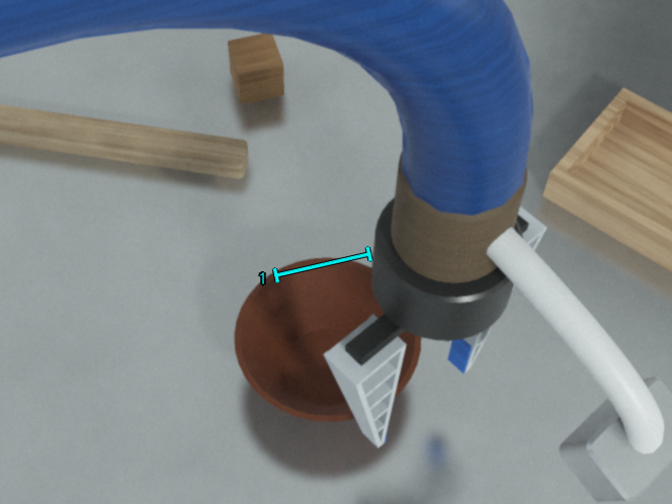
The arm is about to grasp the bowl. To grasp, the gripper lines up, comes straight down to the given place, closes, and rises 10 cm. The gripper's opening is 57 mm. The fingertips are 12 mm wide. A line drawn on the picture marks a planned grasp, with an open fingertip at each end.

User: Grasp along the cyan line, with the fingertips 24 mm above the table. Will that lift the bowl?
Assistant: No
